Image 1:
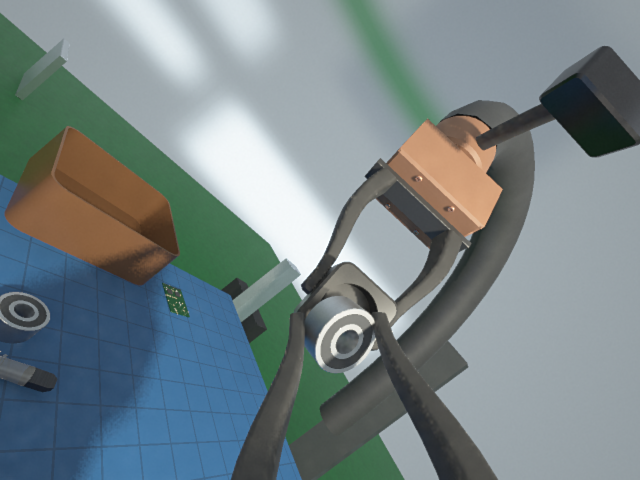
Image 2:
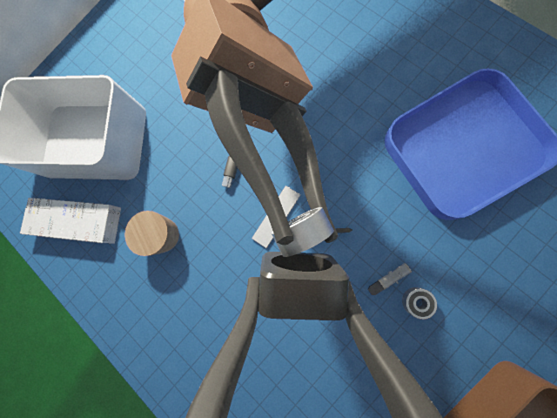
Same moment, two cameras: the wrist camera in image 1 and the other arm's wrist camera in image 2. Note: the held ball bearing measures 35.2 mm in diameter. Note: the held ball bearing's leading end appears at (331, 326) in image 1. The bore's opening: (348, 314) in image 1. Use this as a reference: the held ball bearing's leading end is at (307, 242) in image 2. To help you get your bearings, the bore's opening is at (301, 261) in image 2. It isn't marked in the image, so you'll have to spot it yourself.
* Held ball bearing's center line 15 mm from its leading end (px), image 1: (346, 341)
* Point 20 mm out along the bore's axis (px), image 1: (357, 317)
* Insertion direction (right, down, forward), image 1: [-0.15, 0.13, 0.98]
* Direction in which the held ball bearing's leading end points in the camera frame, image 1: [-0.46, -0.27, 0.85]
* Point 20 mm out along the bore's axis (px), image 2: (303, 227)
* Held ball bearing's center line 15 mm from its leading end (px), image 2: (296, 221)
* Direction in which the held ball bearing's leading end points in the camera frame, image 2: [0.46, 0.89, 0.06]
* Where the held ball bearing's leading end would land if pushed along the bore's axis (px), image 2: (306, 257)
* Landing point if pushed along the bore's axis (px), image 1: (328, 324)

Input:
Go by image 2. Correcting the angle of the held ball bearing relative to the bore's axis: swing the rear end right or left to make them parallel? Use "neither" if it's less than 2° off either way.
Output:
Right

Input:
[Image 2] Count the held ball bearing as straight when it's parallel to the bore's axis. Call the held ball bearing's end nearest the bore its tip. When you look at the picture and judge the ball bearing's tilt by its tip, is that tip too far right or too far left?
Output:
The tip is too far right.

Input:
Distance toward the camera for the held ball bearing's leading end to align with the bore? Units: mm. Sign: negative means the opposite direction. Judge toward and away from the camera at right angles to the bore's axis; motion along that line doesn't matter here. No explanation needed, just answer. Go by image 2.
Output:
11.9

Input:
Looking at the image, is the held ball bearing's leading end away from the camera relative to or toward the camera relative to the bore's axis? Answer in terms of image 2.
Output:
Away

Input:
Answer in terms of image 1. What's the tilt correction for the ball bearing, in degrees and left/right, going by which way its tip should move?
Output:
19° right

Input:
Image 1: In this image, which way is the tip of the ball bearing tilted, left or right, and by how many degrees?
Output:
Left, 19 degrees

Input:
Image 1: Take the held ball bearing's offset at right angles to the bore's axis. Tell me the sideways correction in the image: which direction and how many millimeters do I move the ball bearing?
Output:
Right, 11.1 mm

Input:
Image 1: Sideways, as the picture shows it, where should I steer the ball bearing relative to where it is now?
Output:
Further right
